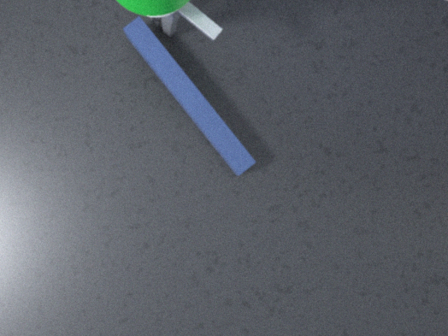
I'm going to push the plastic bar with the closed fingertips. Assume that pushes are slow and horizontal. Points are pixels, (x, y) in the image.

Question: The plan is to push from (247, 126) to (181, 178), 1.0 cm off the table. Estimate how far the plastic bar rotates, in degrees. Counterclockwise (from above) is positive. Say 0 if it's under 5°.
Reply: -39
